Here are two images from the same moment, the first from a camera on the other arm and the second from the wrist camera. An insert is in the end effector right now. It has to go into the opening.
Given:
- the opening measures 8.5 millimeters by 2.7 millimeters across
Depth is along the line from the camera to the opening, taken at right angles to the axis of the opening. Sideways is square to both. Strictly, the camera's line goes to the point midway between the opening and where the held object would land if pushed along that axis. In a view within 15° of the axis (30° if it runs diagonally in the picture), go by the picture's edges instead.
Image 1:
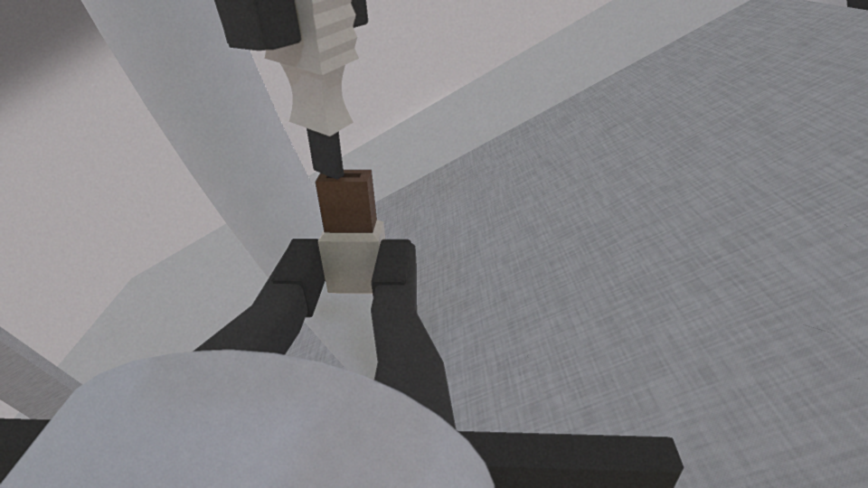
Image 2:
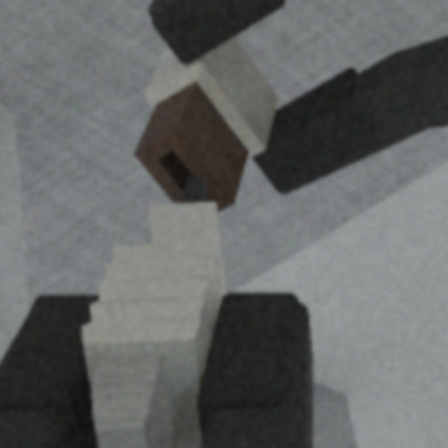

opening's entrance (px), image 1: (343, 175)
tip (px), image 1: (328, 173)
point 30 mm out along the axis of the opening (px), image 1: (326, 49)
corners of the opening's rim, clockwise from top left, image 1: (328, 173), (361, 173), (359, 177), (325, 177)
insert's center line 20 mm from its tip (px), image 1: (317, 96)
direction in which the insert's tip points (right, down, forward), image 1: [-0.02, 0.76, 0.64]
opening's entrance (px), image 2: (184, 179)
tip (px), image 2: (200, 203)
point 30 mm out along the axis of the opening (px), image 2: (136, 310)
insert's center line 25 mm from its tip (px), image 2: (177, 293)
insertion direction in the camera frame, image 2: [0.05, -0.54, 0.84]
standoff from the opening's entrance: 1 mm
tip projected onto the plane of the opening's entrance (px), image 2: (200, 200)
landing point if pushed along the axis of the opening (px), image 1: (329, 175)
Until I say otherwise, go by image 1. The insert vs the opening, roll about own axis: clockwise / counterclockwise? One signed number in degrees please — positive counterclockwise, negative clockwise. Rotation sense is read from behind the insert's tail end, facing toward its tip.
-29.6
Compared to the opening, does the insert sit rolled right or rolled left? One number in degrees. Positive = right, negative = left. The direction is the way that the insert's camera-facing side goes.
-29.6
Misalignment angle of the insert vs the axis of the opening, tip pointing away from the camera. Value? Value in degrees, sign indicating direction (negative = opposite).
7.0
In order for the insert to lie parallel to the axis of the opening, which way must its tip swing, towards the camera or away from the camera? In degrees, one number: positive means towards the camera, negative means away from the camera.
7.0
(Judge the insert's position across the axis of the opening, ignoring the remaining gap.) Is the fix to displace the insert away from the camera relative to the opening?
No
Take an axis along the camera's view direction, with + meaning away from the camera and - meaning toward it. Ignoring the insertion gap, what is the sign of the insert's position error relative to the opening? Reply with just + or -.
+
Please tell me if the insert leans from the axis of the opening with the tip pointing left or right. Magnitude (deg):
0.9° left
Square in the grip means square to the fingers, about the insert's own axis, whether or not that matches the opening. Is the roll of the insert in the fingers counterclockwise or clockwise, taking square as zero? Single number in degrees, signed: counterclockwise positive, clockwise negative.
0.2
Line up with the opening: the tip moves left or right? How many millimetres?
4 mm right
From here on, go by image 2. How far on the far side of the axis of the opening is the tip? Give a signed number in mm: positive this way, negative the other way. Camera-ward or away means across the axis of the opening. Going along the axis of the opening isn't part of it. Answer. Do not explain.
2
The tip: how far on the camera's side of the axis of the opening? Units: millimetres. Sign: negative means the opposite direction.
-2
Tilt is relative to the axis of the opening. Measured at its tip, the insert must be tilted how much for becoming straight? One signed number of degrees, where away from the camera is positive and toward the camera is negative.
-6.8°
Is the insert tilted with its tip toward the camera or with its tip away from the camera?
It's tilted 6.8° with its tip away from the camera.
